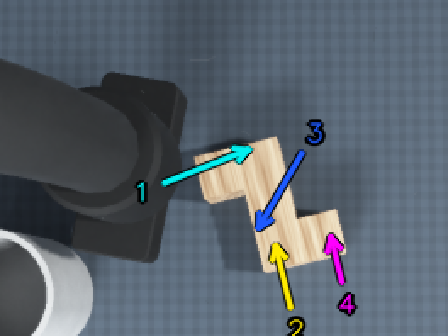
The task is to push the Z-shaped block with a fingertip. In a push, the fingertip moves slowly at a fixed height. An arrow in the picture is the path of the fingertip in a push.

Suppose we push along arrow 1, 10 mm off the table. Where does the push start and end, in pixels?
From (164, 183) to (248, 149)

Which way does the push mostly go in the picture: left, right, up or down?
right

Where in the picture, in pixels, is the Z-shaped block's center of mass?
(272, 206)

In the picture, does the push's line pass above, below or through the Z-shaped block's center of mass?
Above it

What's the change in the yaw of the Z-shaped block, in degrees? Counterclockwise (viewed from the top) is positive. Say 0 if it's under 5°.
-30
